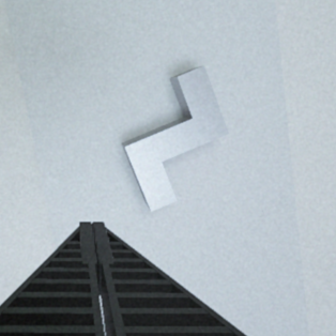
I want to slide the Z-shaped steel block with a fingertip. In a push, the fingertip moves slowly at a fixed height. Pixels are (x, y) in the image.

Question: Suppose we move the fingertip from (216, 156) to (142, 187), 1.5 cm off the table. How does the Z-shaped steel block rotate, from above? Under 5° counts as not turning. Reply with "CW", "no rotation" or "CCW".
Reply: CW
